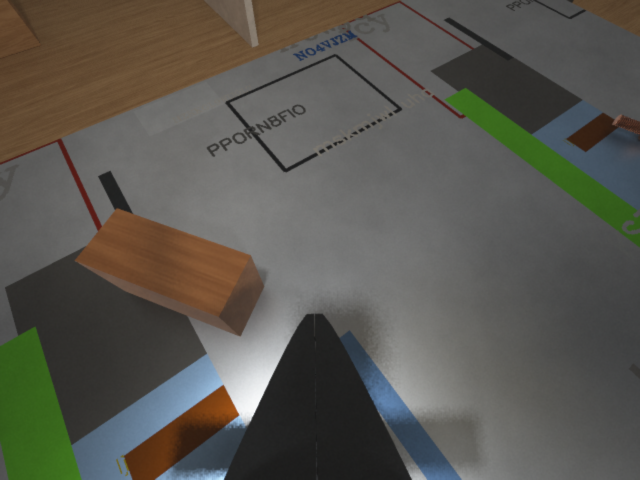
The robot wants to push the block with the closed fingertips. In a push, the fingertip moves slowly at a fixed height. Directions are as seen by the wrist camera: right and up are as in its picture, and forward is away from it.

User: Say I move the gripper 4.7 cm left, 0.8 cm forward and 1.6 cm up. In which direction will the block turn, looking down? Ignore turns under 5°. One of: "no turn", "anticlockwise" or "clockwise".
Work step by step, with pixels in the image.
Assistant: The push goes from (314, 325) to (218, 289).
In the image, it goes mostly left.
The center of mass is at (181, 275).
The push's line passes through the center of mass.
Pushing left, through the center of mass, slides it with almost no turn.
Answer: no turn

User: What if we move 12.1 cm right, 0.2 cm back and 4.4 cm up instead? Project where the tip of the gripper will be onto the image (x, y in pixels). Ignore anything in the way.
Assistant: (578, 230)
